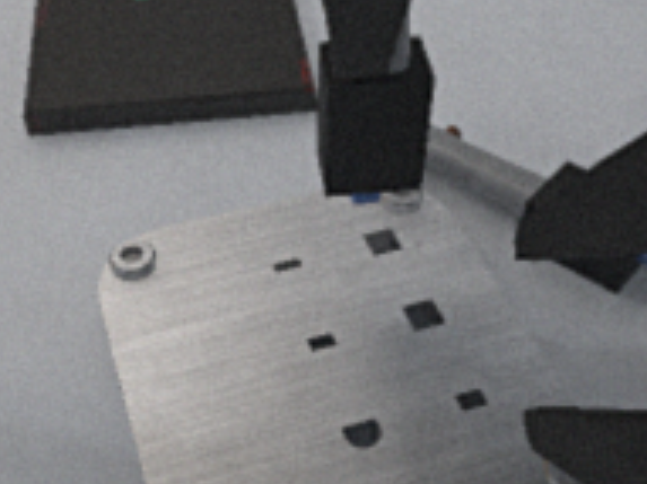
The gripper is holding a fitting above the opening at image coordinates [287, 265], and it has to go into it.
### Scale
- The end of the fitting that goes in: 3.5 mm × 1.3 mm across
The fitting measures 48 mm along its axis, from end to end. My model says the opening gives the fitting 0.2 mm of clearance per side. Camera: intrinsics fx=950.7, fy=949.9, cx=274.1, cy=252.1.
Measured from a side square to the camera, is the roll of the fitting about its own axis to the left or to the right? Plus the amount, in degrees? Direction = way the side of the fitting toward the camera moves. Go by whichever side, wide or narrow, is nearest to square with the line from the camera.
Unclear from this view: somewhere between 7.0° right and 47.0° right. A closer look or another angle would help.
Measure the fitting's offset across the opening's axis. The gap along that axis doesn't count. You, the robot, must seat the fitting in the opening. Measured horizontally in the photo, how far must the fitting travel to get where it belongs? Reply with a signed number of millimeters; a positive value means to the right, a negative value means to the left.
-10 mm
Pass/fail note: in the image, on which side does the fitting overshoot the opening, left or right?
Right
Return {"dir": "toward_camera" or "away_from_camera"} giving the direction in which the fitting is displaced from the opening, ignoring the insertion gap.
{"dir": "toward_camera"}
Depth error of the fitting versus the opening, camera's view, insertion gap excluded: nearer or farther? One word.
nearer
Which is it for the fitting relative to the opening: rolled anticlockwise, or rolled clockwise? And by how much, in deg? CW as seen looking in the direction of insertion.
Hard to tell from this view: somewhere between 31.0° clockwise and 9.0° anticlockwise. A closer look or another angle would help.
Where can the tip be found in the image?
(365, 200)
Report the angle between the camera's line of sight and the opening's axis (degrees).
42.9
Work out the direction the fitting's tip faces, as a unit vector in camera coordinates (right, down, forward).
[0.02, 0.69, 0.72]
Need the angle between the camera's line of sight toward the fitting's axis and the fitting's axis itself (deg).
46.9
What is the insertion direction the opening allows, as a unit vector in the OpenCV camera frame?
[0.02, 0.69, 0.72]
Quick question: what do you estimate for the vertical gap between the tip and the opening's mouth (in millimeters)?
14
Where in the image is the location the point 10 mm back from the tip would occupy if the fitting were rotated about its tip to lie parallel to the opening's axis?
(370, 135)
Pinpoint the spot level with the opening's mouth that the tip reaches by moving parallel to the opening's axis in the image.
(360, 276)
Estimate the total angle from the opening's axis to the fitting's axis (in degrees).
0.0
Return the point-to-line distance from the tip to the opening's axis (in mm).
10
